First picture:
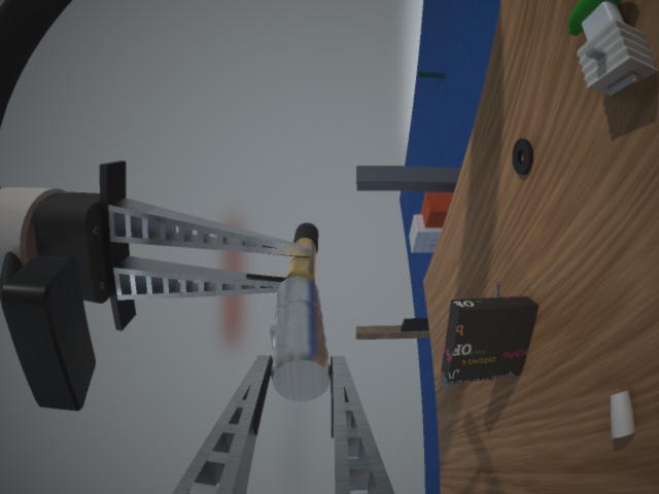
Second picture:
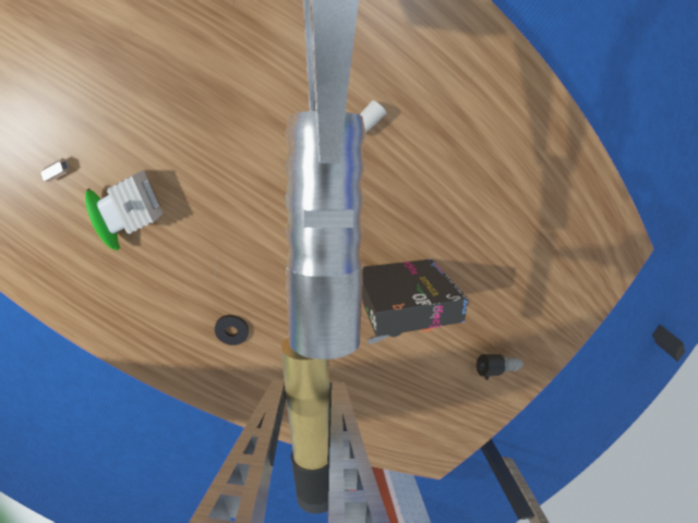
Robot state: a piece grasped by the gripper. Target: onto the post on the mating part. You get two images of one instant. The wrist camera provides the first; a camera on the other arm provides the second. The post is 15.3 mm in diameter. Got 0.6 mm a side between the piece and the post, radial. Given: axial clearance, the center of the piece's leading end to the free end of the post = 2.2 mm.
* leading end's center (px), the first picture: (297, 295)
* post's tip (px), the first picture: (300, 282)
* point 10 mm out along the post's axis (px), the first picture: (299, 291)
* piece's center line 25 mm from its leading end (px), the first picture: (298, 320)
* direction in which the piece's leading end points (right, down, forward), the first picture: [-0.10, -0.33, 0.94]
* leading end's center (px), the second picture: (324, 341)
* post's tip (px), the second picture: (305, 346)
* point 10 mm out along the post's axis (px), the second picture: (303, 318)
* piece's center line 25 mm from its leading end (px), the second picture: (324, 264)
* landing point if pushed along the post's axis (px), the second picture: (324, 347)
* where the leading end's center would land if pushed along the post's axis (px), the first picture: (298, 293)

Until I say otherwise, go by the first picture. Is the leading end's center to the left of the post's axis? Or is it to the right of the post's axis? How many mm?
0.4 mm left

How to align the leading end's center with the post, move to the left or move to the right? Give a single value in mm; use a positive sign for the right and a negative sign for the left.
+0.4

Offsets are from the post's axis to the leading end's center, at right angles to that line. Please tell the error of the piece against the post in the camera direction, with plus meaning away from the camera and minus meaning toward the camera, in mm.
+6.2 mm

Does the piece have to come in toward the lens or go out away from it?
in

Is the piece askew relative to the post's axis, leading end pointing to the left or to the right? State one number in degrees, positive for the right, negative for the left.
-4.3

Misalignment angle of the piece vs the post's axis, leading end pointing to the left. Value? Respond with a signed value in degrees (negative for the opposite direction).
+4.3
